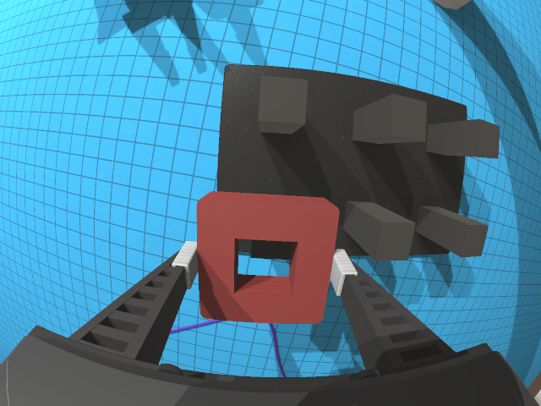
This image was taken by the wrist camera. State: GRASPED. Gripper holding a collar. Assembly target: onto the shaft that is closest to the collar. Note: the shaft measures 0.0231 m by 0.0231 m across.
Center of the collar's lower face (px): (264, 252)
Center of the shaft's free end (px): (273, 238)
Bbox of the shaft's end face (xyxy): [250, 215, 298, 259]
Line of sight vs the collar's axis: 21.9°
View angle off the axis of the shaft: 19.0°
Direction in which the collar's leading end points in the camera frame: [-0.02, -0.19, 0.98]
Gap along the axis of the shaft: 11 mm
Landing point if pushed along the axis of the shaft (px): (264, 244)

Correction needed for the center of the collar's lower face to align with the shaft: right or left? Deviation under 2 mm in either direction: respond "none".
Right

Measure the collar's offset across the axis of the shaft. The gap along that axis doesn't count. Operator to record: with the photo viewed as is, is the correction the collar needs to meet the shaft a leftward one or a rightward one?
Rightward

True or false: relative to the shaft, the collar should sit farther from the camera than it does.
False
